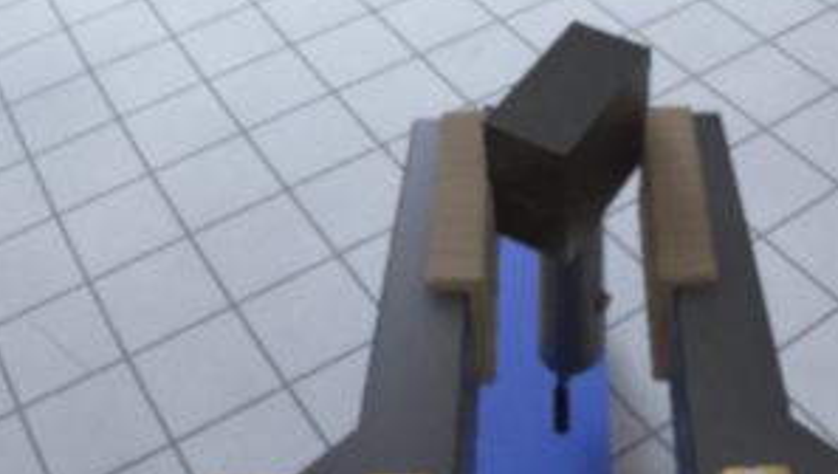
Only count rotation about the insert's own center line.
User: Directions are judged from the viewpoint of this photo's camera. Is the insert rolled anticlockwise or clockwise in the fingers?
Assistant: clockwise
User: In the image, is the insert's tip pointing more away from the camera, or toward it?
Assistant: away
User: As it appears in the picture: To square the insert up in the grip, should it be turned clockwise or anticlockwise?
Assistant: anticlockwise
